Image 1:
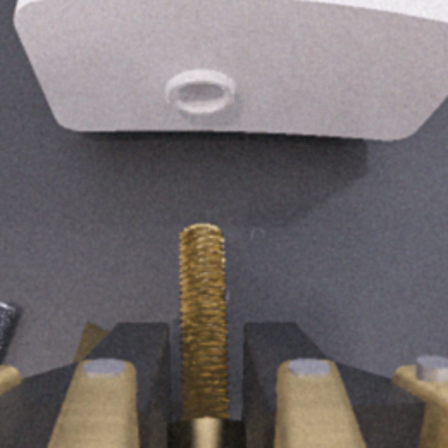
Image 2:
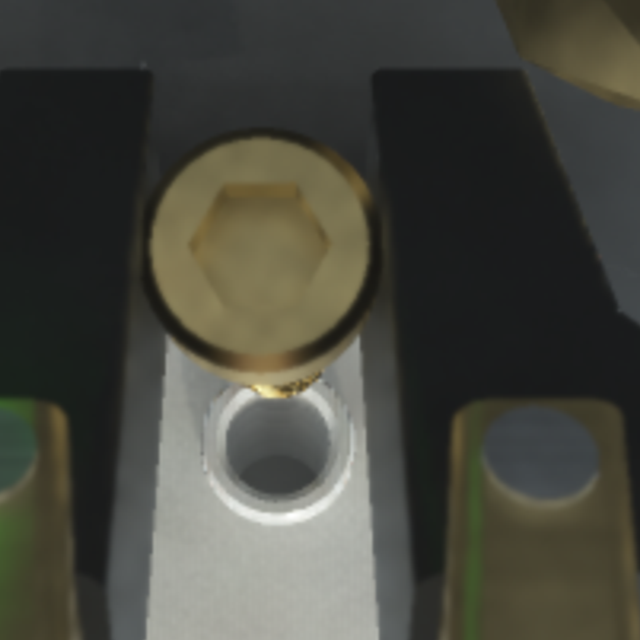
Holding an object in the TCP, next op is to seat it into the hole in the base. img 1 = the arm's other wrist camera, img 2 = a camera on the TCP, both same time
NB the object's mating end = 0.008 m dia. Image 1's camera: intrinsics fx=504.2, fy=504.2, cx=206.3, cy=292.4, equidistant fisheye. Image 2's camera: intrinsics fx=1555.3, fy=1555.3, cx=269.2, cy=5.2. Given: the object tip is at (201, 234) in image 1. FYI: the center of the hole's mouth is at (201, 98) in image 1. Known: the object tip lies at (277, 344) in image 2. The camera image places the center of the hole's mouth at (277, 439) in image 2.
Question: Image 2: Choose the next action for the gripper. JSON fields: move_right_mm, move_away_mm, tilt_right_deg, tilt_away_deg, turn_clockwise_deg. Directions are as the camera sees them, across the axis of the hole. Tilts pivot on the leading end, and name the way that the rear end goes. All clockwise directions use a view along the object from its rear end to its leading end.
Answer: {"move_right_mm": 0.0, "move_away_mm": 0.9, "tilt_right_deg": 1, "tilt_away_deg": 12, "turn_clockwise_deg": 0}
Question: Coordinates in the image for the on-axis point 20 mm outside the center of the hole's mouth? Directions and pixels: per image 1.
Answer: (201, 190)
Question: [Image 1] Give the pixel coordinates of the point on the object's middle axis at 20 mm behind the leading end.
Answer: (204, 342)
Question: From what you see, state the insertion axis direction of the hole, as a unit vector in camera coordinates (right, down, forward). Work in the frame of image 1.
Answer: [-0.01, -0.98, 0.18]
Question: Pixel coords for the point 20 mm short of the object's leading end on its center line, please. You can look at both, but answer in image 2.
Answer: (270, 304)
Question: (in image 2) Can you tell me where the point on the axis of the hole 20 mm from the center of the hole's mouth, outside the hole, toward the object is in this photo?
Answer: (277, 369)
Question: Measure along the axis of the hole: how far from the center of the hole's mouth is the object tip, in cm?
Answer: 2.88 cm
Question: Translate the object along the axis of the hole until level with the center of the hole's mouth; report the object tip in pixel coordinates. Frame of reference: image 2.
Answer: (277, 449)
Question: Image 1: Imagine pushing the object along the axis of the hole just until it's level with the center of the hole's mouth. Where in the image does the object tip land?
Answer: (201, 96)
